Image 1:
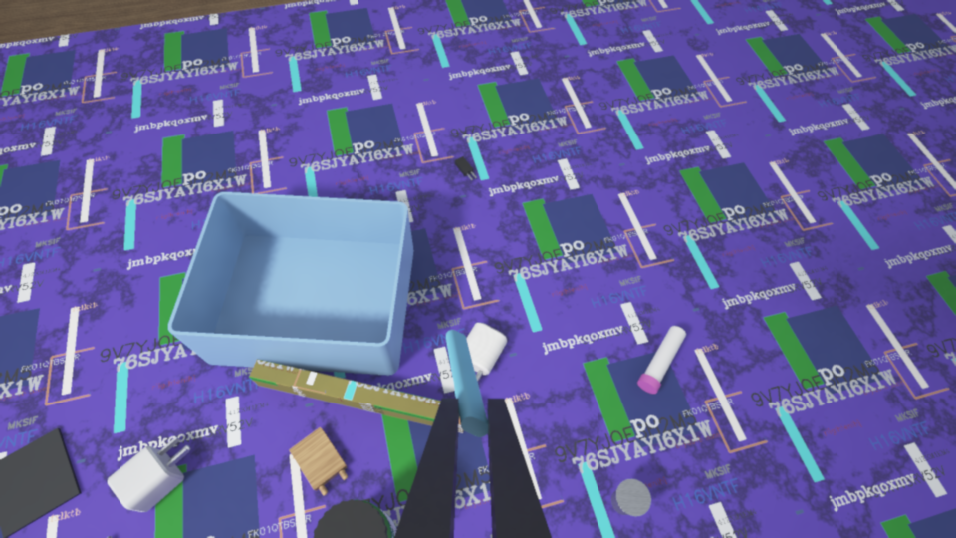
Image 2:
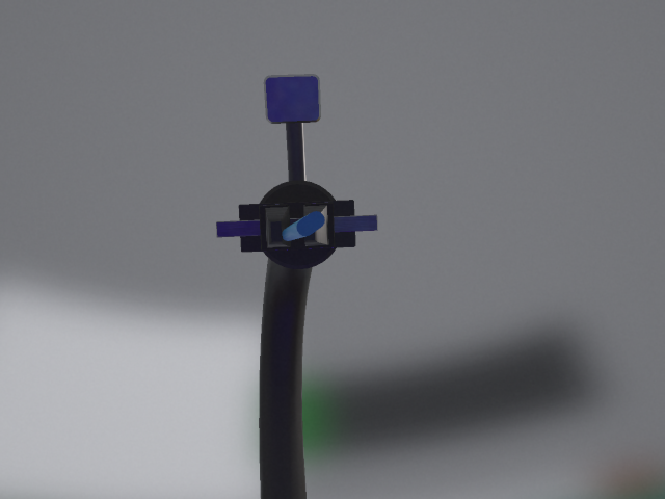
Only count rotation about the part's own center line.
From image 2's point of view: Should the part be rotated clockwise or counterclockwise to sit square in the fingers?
clockwise

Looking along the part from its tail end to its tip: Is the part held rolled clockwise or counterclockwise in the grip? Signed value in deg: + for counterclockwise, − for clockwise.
-31

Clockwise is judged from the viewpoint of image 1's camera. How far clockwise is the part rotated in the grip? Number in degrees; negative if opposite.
31
